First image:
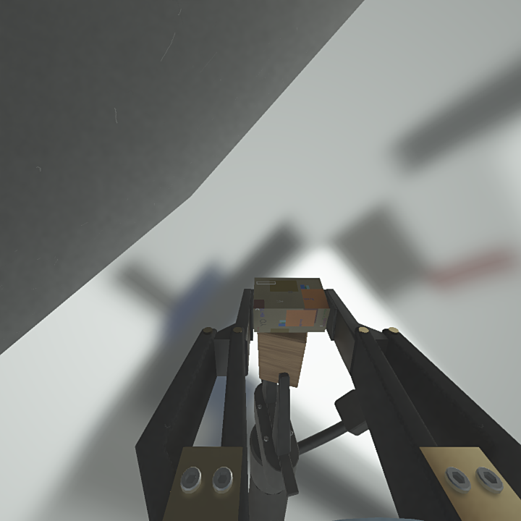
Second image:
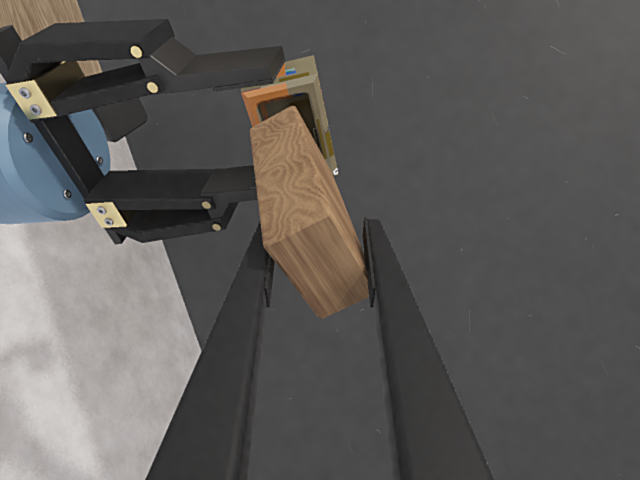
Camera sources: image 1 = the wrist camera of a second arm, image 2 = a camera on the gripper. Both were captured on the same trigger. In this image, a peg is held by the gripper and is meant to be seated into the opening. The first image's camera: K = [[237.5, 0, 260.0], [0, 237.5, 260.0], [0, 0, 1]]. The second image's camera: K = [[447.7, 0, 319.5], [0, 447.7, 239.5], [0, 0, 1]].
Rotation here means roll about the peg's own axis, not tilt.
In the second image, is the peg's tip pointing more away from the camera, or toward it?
away
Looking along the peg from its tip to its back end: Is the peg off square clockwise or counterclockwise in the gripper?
clockwise
